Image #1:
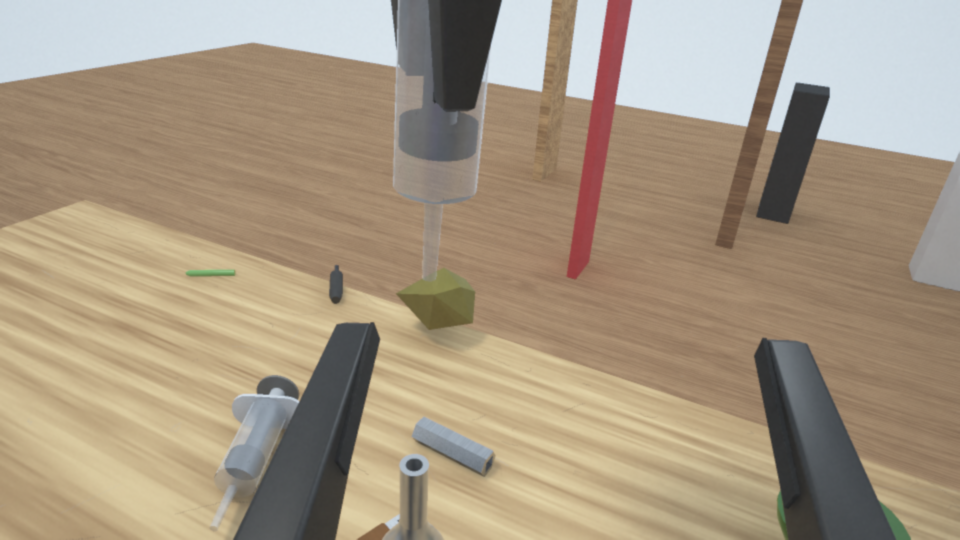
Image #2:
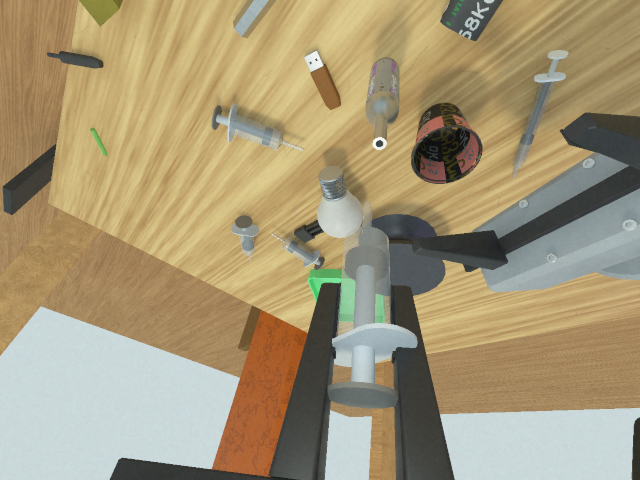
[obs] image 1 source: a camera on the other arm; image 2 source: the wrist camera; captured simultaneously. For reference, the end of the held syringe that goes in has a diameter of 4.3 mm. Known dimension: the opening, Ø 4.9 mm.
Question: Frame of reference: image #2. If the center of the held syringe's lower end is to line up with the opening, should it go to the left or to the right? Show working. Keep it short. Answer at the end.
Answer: Tip at [367, 204], opening at [379, 143]
Gap along the axis ≈ 58.5 mm
Pushed straight in, it lands at [373, 137]
Its miss has a component of 6.1 px to the left
Scale that way ≈ 1.68 px/mm
Offset = 6.1 / 1.68 = 3.6 mm
=> right

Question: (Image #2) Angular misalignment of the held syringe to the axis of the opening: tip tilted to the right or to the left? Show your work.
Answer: Tip at [367, 204]
50 mm back along its center line: [365, 292]
If it were straight, that would be at [359, 293]
The difference has a component of 6.0 px to the right
At about 2.66 px/mm, that's 6.0 / 2.66 = 2.3 mm
Its rear end leans asin(2.3 / 50) = 3° that way, so its tip points to the left
=> left

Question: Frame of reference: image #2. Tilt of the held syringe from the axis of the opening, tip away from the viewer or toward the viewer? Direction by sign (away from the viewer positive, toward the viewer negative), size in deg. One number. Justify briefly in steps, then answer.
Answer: If it were straight, the held syringe would be seen about 42° from end-on
It's seen about 41° from end-on
Its rear end leans 42 - 41 = 1° toward the viewer, so its tip points away from the viewer
=> 1

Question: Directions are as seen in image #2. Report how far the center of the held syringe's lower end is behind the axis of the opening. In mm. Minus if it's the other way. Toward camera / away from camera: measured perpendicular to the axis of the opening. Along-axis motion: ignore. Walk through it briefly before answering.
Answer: Image #2: tip at [367, 204], opening at [379, 143]
Image #1: tip at [429, 277], opening at [414, 464]
Let g be the gap along the axis, d the offset away from image #2's camera, and s the offset to the right in image #2
s ≈ -3.7 mm
In image #2 it looks 27.4 mm out along the axis: 0.53 g + 0.85 d + 0.01 s = 27.4
In image #1 it looks 43.7 mm out along the axis: 0.69 g - 0.19 d - 0.7 s = 43.7
Solving: g = 58.4 mm, d = -4.2 mm
=> -4.2
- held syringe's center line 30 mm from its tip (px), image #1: [436, 162]
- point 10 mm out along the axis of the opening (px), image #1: [414, 438]
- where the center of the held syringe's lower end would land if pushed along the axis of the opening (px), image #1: [424, 452]

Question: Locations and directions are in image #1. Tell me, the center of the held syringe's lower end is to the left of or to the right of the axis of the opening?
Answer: right

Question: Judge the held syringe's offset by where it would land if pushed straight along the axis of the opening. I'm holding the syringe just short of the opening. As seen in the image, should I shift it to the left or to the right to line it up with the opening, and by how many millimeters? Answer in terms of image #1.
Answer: To the left, 2.8 mm
